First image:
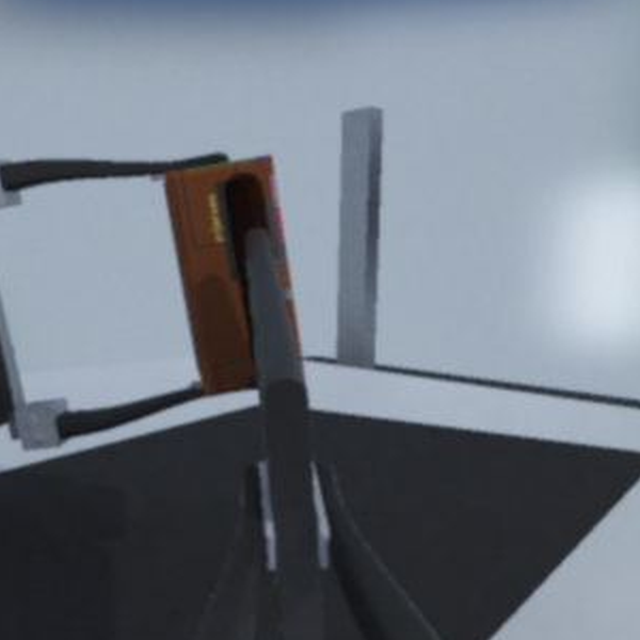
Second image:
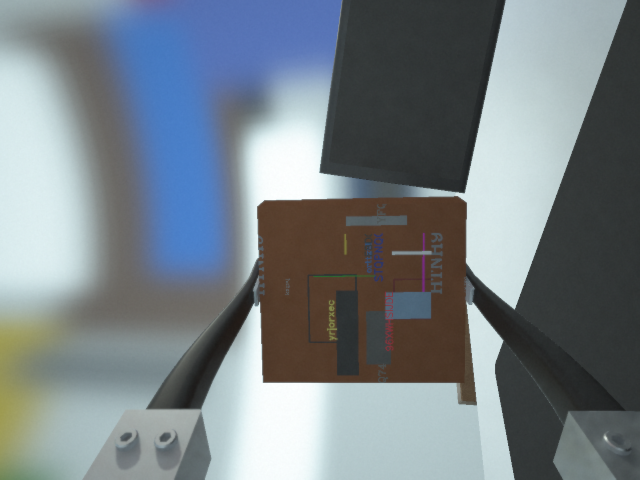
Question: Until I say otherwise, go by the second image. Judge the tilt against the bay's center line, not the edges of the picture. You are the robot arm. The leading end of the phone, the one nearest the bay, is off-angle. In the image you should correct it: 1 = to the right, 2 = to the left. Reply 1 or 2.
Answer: 1

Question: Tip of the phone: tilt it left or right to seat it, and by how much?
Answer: Right by 9.6°

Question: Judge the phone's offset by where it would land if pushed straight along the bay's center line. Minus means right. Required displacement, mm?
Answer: 14.9 mm

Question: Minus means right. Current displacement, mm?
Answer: -14.9 mm

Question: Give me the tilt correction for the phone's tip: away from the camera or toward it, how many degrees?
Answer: Toward the camera, 5.9°
